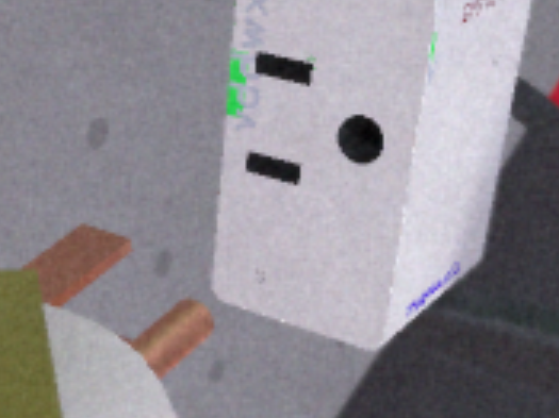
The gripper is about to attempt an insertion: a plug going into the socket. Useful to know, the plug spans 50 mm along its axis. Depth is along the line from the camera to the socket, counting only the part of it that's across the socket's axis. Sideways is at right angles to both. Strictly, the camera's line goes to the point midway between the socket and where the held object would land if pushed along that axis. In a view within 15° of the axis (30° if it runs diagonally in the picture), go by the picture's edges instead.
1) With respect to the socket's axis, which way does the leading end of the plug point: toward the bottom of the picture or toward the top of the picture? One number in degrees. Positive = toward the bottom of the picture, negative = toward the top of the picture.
-4
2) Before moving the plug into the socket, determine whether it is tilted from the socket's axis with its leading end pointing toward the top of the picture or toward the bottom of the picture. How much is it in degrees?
Up, 4 degrees
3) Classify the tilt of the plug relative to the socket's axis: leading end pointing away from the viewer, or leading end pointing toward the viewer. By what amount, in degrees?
Toward, 4 degrees
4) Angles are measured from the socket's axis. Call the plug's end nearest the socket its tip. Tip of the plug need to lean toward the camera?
No
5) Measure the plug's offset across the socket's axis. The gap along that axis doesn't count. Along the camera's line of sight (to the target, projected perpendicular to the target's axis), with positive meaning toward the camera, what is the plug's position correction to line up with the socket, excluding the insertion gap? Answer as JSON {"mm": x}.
{"mm": 5.2}
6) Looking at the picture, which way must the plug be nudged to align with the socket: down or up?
Up
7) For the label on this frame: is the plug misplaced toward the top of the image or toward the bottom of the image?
Bottom
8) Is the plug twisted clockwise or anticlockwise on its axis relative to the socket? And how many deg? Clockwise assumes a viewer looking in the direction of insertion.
0 degrees
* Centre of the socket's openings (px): (315, 128)
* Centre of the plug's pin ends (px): (149, 300)
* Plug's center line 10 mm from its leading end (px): (95, 344)
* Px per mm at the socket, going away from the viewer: 7.3
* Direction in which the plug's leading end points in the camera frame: [0.61, -0.51, 0.60]
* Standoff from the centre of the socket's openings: 0.0362 m
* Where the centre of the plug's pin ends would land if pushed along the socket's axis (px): (311, 192)
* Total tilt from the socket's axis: 6 degrees
